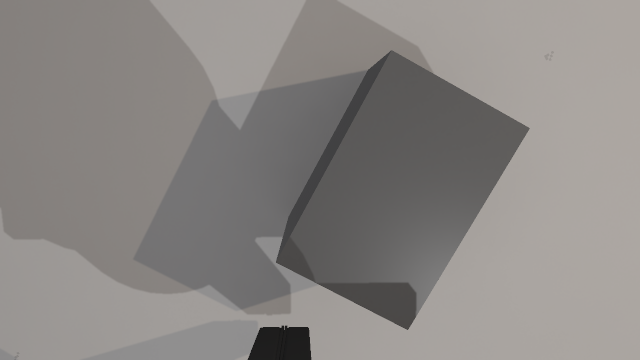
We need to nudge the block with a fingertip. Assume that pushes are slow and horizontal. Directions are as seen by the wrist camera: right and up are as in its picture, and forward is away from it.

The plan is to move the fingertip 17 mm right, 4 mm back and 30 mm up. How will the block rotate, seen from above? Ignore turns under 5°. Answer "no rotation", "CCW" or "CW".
no rotation
